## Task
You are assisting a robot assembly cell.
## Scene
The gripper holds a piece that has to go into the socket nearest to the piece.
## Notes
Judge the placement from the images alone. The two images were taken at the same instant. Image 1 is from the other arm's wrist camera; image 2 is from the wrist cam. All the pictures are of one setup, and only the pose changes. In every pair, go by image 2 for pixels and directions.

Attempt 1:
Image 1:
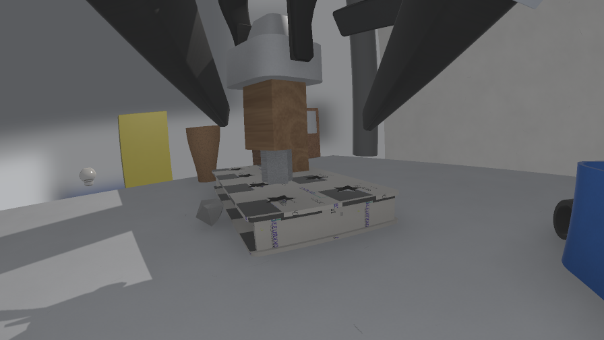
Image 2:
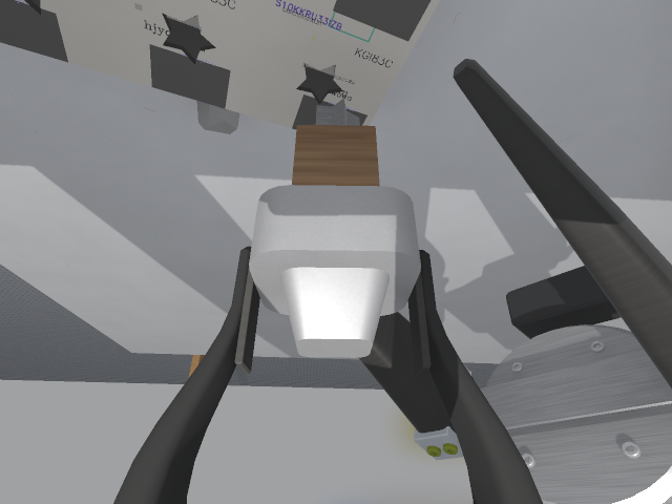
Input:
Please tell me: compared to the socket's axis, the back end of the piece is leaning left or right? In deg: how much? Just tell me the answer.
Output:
0°
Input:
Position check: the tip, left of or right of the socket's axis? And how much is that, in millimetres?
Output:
Right, 6 mm
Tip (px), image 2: (336, 116)
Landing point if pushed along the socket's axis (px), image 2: (336, 96)
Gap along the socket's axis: 11 mm

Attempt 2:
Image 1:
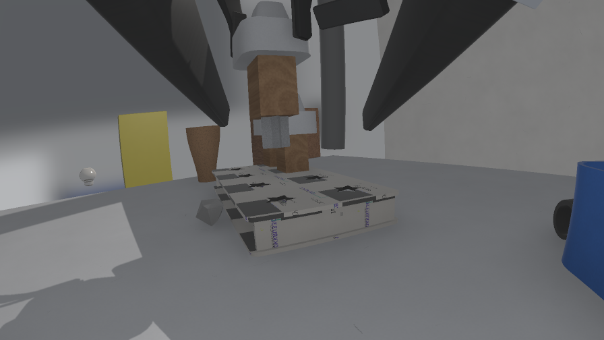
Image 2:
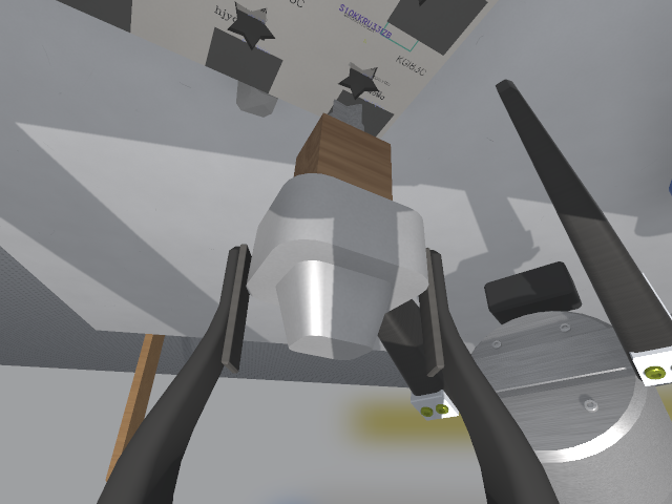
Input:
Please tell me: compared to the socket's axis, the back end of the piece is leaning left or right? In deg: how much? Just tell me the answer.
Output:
Left, 2°
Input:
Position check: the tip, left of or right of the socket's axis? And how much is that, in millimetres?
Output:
Left, 6 mm
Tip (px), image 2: (344, 116)
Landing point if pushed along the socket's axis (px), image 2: (344, 68)
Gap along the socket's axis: 28 mm
